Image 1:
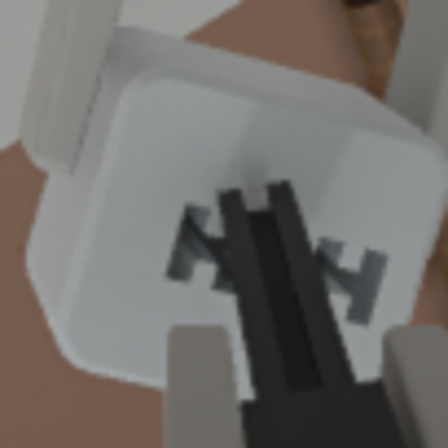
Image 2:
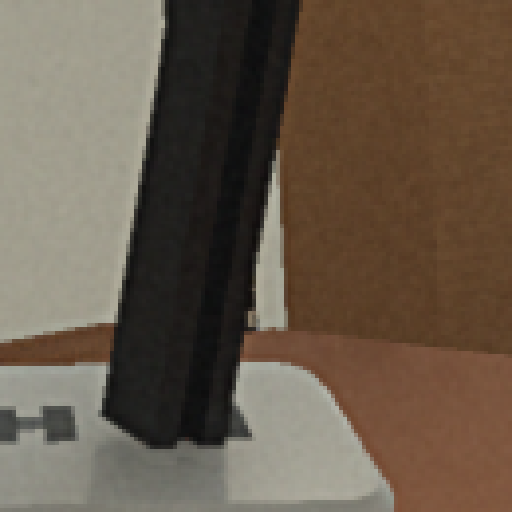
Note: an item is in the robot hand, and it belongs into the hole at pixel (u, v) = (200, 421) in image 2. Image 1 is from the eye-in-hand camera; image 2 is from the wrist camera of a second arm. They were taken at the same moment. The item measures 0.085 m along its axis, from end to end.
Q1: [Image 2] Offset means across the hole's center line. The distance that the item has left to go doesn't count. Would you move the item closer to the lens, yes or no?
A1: No
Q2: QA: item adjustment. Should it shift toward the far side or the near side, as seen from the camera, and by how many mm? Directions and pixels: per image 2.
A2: Far side, 5 mm
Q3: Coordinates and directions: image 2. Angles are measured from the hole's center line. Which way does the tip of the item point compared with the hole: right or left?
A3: Left
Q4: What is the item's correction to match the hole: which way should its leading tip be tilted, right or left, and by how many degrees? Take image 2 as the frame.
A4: Right, 9 degrees
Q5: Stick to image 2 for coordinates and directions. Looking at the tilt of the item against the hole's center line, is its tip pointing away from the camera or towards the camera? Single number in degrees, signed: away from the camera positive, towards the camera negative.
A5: -6
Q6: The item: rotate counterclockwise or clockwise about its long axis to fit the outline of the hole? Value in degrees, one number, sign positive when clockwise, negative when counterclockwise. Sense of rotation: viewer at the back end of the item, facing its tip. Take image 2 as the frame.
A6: 27
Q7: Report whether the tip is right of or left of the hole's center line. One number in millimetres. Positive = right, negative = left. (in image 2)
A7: -4
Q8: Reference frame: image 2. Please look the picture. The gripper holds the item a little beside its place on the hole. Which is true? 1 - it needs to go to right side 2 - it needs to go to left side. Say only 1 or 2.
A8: 1
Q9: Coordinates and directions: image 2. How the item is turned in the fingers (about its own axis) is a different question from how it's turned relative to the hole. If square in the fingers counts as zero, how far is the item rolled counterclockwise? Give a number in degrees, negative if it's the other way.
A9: 10
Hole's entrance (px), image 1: [211, 249]
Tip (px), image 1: [259, 222]
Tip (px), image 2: [162, 431]
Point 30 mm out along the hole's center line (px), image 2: [202, 136]
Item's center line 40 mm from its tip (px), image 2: [228, 37]
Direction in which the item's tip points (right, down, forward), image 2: [-0.16, 0.99, 0.06]
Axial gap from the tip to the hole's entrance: 1 mm
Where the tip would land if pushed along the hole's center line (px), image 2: [162, 441]
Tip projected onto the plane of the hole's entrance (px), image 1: [257, 219]
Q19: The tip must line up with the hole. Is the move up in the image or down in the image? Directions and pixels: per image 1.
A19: Down
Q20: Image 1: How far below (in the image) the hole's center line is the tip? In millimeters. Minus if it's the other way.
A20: -3
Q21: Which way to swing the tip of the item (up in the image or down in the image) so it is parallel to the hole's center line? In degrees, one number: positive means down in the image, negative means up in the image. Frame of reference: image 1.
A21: 2
